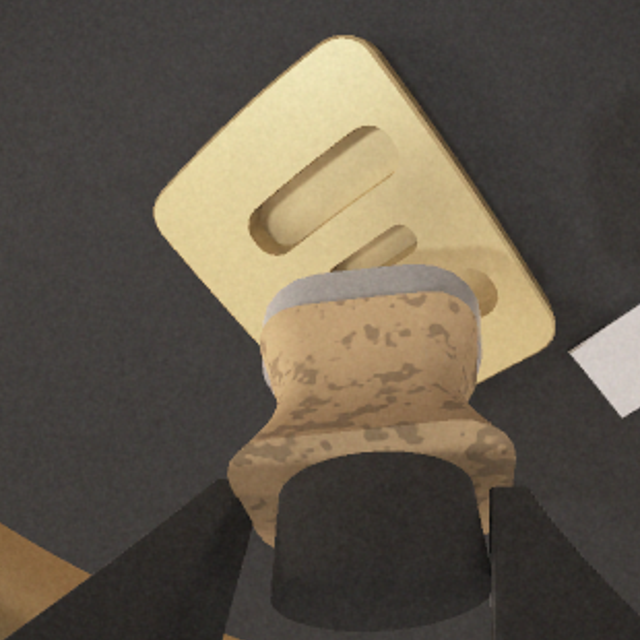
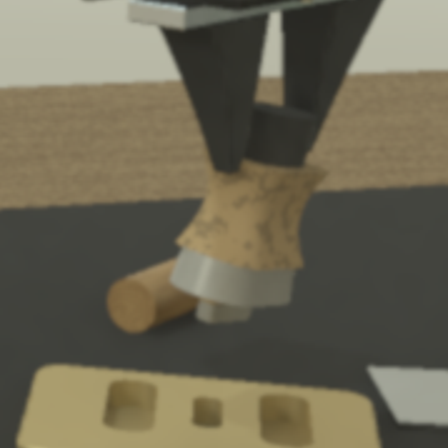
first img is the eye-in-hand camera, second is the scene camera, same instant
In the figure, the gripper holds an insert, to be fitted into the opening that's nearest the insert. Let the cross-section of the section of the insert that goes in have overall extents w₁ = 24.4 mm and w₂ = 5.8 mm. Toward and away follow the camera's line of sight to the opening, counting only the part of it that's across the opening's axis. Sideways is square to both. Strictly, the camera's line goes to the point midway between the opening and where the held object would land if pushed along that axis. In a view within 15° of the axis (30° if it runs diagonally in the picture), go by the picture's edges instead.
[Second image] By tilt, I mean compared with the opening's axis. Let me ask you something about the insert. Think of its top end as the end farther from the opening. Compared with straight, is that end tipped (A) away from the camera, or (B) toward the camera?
A

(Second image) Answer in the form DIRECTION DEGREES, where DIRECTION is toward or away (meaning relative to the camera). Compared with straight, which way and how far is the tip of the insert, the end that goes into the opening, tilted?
toward 5

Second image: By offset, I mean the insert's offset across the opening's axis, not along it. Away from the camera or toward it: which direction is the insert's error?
Away from the camera.

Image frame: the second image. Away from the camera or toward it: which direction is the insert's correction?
Toward the camera.

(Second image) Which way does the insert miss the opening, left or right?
right

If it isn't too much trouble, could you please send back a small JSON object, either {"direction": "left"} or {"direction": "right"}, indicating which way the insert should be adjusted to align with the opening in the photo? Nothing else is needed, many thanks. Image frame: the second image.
{"direction": "left"}

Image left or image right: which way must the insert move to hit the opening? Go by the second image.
Image left

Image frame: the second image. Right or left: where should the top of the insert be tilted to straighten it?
left

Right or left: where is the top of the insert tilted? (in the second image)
right

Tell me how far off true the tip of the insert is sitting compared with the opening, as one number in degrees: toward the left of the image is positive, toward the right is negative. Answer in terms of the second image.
10°
